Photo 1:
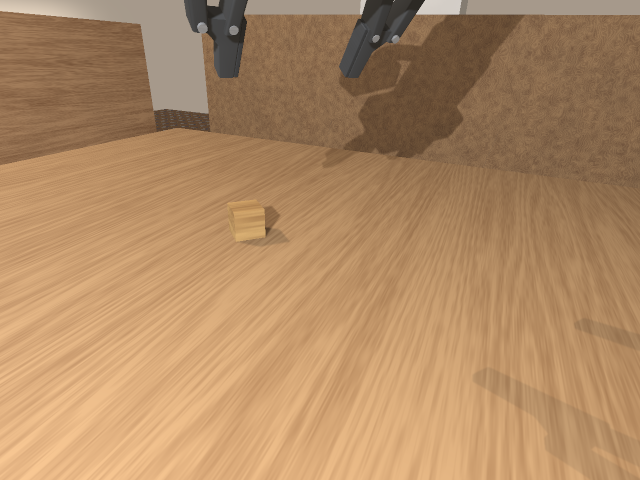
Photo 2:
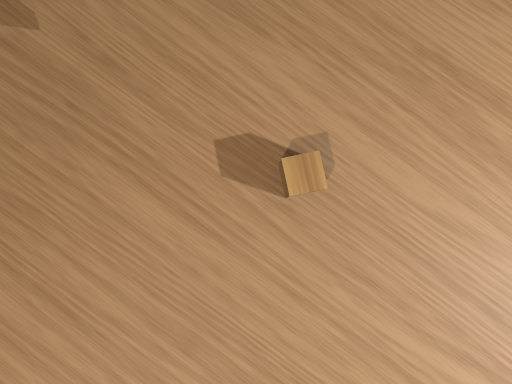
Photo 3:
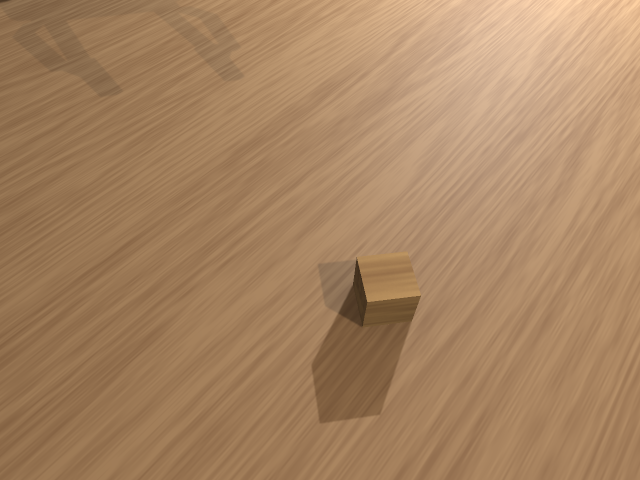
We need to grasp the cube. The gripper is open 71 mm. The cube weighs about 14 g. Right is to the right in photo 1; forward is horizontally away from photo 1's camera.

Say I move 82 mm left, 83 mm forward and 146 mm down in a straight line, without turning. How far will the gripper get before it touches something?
About 153 mm
